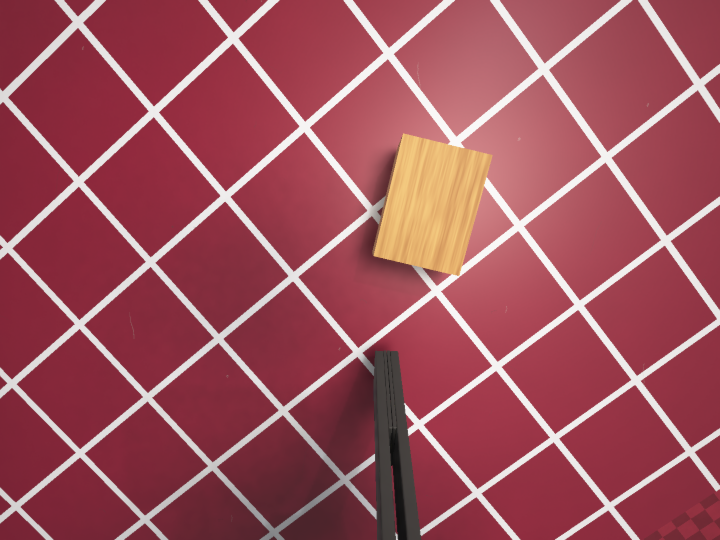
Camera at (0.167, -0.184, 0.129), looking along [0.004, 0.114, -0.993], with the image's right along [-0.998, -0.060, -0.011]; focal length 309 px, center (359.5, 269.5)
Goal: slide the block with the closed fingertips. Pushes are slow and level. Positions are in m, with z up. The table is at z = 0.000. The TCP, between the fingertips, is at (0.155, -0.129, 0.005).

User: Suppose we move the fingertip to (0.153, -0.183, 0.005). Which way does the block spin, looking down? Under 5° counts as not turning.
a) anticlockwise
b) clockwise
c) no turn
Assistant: b

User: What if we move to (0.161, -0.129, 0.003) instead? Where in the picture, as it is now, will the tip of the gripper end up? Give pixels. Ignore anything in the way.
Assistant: (370, 365)

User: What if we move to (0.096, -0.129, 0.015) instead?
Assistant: (538, 389)
